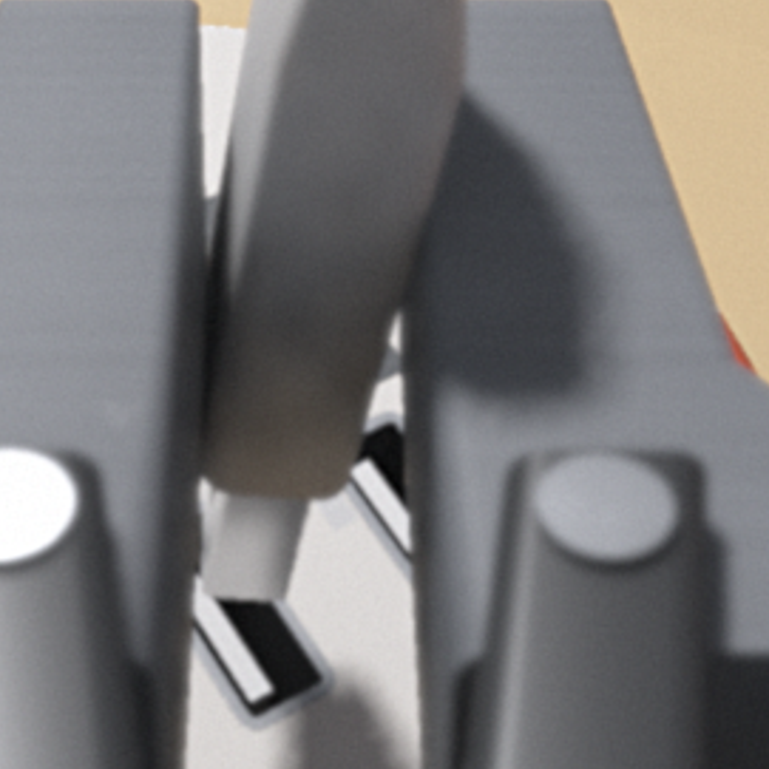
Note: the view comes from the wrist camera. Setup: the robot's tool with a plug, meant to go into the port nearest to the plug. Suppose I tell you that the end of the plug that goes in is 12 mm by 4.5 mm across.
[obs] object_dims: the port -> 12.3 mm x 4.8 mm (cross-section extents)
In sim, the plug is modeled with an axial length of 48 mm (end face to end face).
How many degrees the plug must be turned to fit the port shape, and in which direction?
32.7° counterclockwise
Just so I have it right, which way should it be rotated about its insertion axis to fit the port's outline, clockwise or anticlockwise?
Anticlockwise
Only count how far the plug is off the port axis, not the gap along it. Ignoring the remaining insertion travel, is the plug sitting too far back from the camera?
Yes.
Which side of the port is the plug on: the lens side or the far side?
the far side
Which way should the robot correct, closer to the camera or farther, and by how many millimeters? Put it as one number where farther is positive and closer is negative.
-1.1 mm
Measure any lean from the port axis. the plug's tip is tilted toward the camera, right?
no
